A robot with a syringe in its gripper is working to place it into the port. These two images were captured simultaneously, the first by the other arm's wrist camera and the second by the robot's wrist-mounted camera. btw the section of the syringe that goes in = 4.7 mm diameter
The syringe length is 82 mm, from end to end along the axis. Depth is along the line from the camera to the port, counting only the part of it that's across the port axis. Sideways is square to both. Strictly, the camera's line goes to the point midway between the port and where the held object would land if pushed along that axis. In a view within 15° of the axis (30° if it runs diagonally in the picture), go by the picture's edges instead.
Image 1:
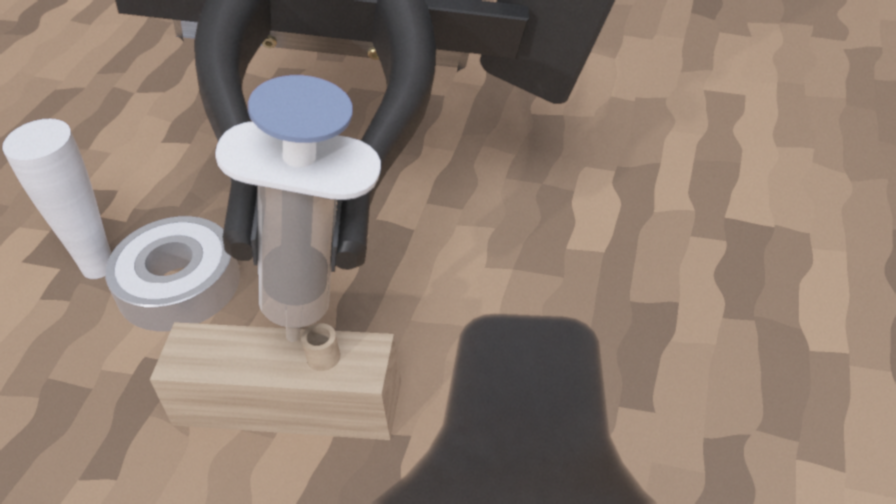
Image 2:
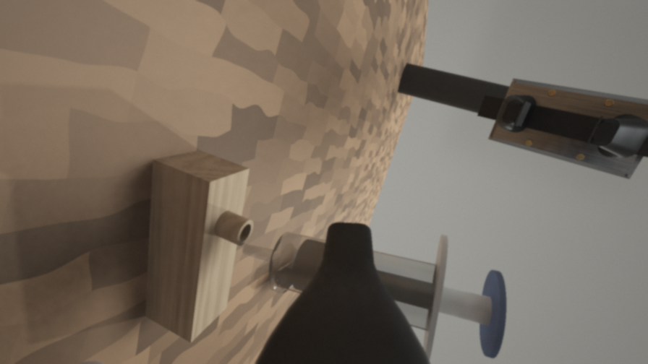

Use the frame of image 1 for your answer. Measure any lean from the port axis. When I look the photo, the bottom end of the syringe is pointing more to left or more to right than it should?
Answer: left
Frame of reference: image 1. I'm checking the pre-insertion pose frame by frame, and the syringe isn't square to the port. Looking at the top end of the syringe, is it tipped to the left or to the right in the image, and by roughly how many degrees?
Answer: To the right, about 11.1°
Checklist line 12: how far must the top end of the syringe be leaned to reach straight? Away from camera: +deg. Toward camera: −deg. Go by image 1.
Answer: 3.7°
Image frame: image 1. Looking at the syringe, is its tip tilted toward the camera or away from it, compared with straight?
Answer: away
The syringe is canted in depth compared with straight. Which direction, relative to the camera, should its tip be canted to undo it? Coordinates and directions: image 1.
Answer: Toward the camera
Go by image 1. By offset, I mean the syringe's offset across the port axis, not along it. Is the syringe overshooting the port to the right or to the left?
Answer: left
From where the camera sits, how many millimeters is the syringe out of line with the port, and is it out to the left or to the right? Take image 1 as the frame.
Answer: 7 mm, to the left
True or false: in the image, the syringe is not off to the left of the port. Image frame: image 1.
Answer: False
